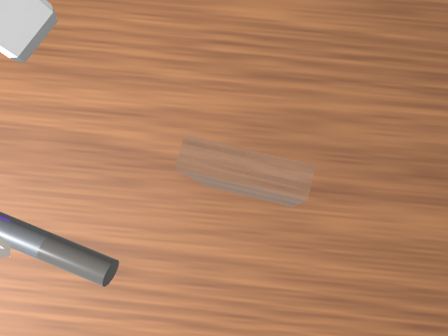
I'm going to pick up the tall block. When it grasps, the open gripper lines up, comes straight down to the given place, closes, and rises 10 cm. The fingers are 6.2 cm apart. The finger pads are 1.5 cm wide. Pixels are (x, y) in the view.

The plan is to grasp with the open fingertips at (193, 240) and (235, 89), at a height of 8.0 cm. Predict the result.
The fingers miss it, and close on air.
